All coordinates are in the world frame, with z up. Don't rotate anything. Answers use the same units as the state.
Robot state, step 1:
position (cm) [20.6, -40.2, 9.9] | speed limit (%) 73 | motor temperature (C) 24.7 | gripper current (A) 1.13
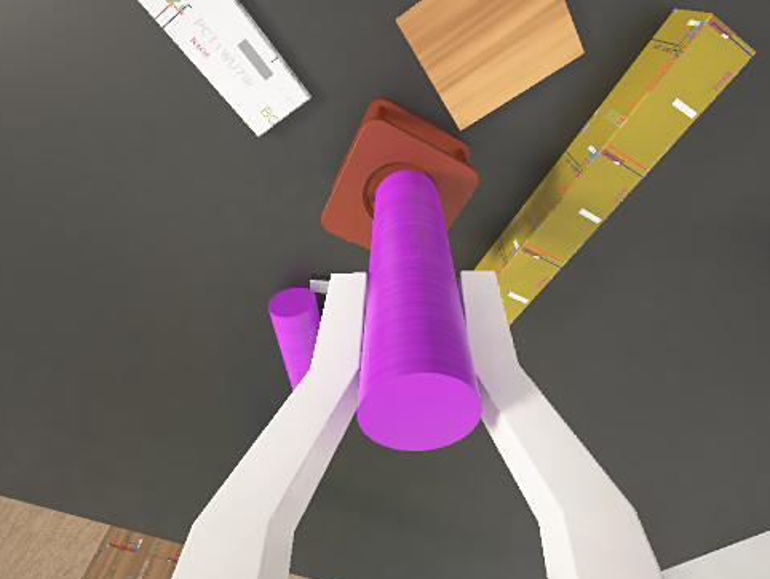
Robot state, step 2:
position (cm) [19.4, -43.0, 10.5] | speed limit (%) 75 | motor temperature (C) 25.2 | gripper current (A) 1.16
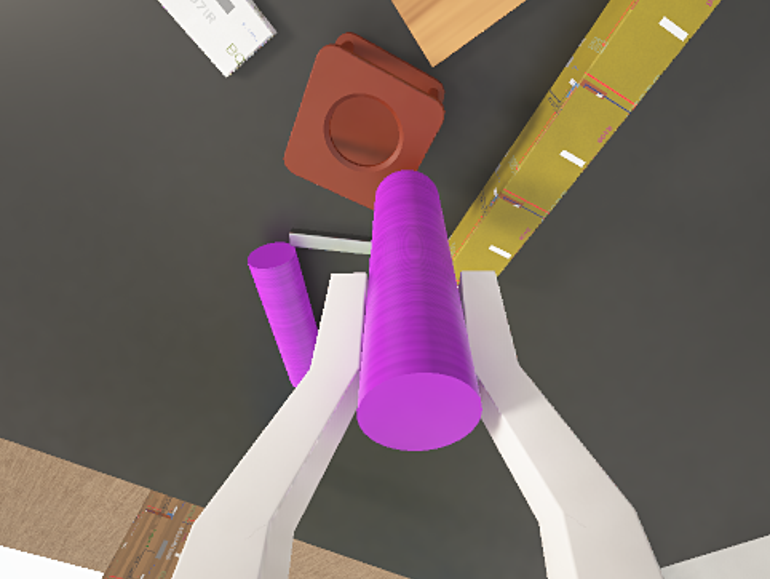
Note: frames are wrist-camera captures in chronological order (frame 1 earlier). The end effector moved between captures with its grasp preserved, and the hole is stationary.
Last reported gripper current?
1.16 A

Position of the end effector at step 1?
[20.6, -40.2, 9.9]
